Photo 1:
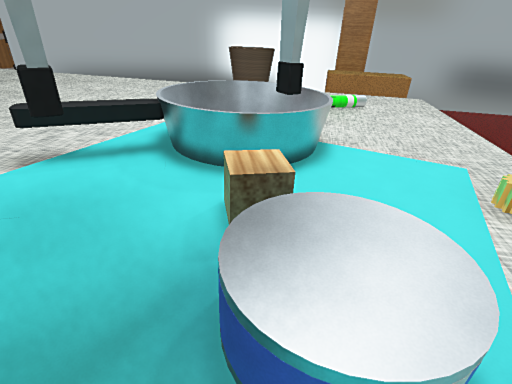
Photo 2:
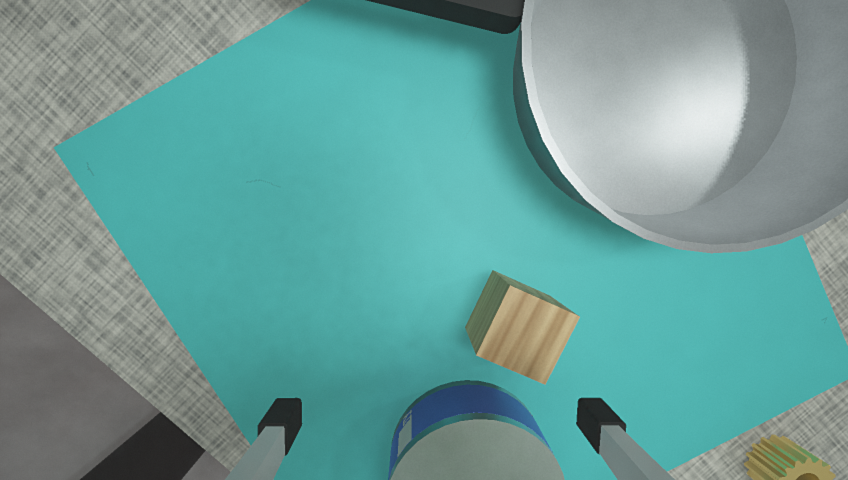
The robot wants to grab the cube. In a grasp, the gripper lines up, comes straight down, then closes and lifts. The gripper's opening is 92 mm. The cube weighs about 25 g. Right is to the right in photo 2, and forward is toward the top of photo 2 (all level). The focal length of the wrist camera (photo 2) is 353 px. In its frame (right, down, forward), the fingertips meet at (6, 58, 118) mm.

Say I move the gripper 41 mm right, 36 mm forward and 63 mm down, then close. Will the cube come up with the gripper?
No.
